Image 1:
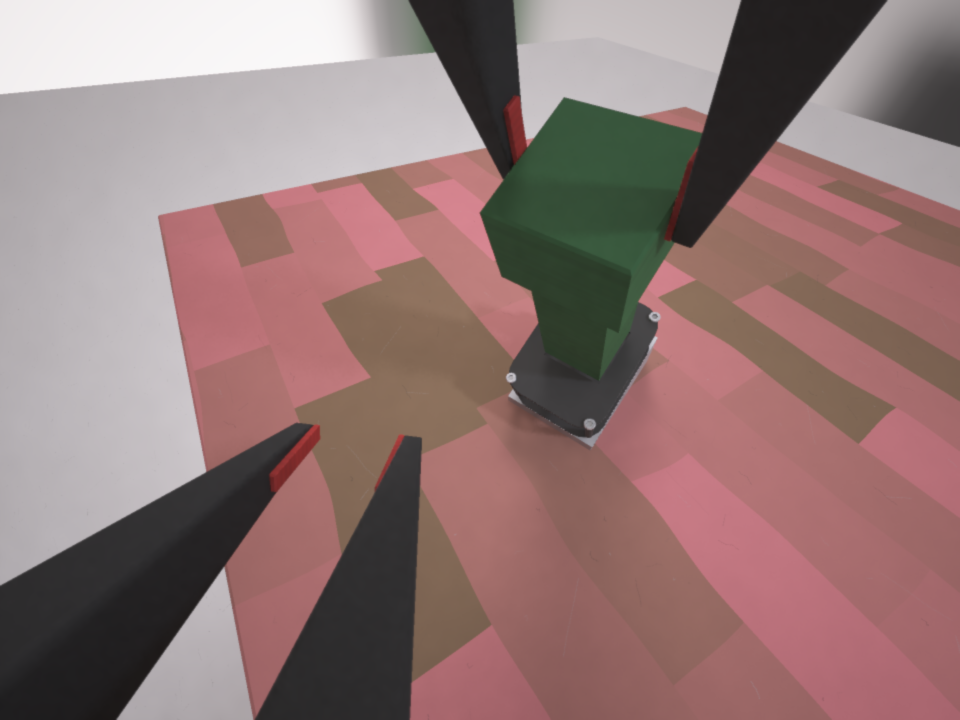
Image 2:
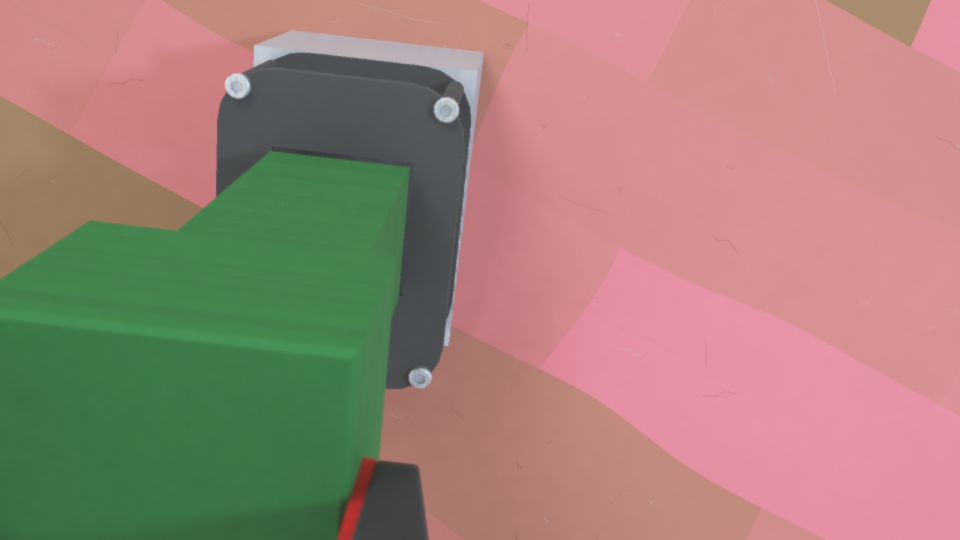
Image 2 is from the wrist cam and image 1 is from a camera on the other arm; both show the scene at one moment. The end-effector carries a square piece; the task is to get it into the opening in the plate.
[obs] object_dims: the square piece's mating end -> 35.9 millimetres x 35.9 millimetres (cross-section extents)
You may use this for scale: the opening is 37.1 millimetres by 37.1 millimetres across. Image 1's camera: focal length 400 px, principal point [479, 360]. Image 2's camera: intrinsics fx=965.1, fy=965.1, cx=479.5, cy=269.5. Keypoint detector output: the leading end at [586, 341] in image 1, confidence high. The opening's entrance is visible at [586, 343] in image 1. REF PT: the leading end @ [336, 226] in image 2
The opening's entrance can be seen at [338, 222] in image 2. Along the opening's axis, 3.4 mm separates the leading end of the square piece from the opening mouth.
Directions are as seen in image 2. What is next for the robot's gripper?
It's lined up and straight, so guide it straight in.

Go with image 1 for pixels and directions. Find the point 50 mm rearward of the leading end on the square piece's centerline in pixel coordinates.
[588, 302]

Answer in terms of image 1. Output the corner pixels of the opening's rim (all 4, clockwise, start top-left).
[575, 306], [630, 332], [599, 384], [544, 354]

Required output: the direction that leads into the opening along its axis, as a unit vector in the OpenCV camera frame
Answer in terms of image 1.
[0.23, 0.33, 0.91]

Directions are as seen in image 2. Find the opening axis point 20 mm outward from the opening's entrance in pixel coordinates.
[324, 245]

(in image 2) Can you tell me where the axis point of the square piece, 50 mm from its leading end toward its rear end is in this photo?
[293, 291]

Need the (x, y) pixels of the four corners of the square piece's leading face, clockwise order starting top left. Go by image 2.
[270, 151], [409, 167], [398, 297], [265, 282]

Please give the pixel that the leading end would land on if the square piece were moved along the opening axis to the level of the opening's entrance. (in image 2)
[338, 222]

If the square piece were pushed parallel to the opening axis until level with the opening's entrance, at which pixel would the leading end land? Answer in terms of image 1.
[586, 343]
